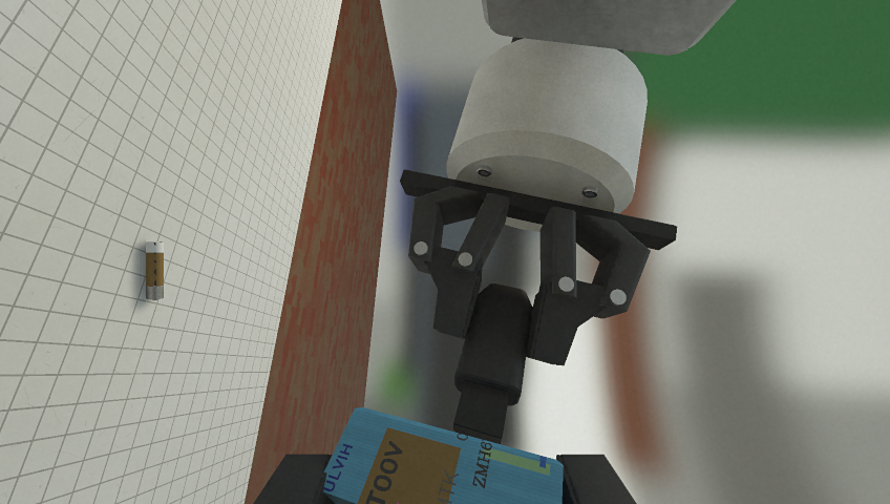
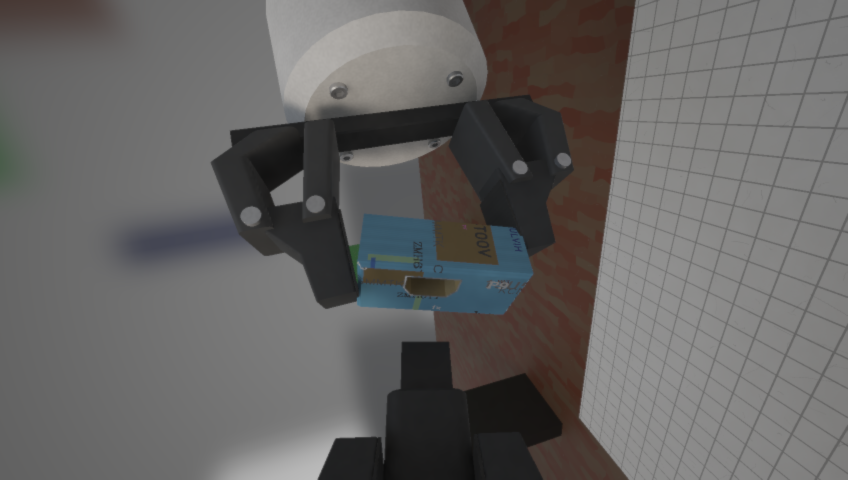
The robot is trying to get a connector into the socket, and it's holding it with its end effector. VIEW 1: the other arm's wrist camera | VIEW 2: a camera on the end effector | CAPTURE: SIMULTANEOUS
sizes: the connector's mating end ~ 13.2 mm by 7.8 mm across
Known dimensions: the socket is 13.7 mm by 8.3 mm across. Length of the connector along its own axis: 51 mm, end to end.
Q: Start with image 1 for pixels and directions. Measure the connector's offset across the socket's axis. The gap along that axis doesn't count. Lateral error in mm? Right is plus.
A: 1.5 mm
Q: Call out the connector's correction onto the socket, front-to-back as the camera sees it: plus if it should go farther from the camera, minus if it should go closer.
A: -17.7 mm
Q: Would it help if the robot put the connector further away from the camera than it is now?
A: No
